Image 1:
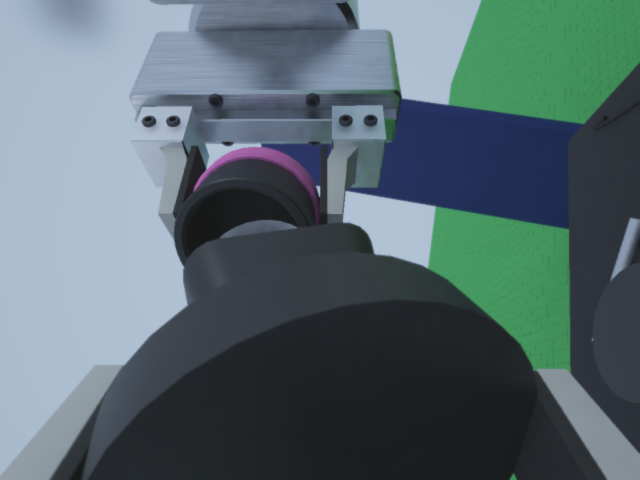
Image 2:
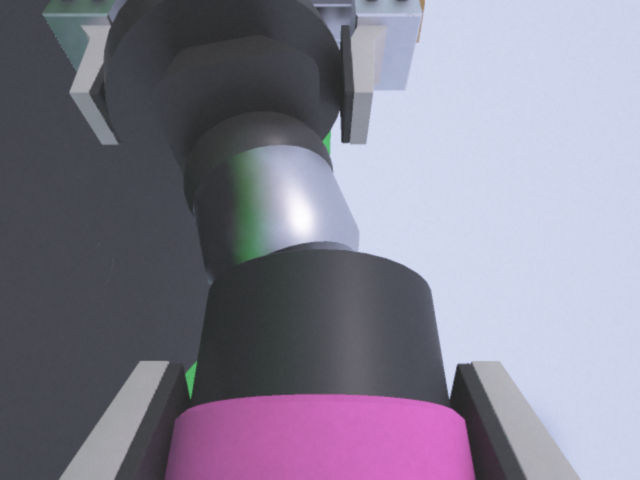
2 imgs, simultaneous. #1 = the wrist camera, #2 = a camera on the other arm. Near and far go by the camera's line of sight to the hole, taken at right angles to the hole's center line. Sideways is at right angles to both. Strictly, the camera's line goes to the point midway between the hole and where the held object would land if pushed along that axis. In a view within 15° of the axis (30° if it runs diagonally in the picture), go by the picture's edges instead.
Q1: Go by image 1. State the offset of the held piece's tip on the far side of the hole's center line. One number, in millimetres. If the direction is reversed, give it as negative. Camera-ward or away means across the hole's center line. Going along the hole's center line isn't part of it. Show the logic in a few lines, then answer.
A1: Image 1: tip at (259, 268), hole at (243, 245)
Image 2: tip at (293, 281), hole at (320, 303)
Let g be the gap along the axis, d the offset away from image 1's camera, and s the offset to the right in image 1
s ≈ 5.9 mm
In image 1 it looks 3.8 mm out along the axis: 0.49 g + 0.87 d - 0.05 s = 3.8
In image 2 it looks 4.1 mm out along the axis: 0.92 g - 0.36 d - 0.15 s = 4.1
Solving: g = 5.9 mm, d = 1.4 mm
Answer: 1.4

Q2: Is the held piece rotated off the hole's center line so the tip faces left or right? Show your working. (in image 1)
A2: Tip at (259, 268)
50 mm back along its center line: (316, 430)
If it were straight, that would be at (204, 447)
The difference has a component of 99.6 px right
At about 6.86 px/mm, that's 99.6 / 6.86 = 14.5 mm
Its rear end leans asin(14.5 / 50) = 17° that way, so its tip points left
Answer: Left

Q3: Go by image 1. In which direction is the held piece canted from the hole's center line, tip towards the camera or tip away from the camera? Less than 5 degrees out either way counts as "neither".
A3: Away

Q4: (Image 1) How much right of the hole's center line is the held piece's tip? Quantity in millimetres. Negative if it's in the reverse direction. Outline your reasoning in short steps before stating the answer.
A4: Tip at (259, 268), hole at (243, 245)
Gap along the axis ≈ 5.9 mm
Pushed straight in, it lands at (263, 257)
Its miss has a component of 22.3 px right
Scale that way ≈ 3.78 px/mm
Offset = 22.3 / 3.78 = 5.9 mm
Answer: 5.9
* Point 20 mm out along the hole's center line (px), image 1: (225, 287)
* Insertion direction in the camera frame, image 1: [0.02, -0.44, 0.90]
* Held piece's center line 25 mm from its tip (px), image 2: (261, 183)
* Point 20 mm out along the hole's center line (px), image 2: (320, 209)
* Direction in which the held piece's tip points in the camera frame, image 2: [0.32, 0.81, -0.50]
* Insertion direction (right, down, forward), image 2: [0.00, 0.85, -0.53]
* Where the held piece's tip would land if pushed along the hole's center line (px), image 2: (292, 310)

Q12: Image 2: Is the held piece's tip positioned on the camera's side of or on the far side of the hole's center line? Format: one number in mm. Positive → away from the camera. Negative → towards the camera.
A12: 3.6

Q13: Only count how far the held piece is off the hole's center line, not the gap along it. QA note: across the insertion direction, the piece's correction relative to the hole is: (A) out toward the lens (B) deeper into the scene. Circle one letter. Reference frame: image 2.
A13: A
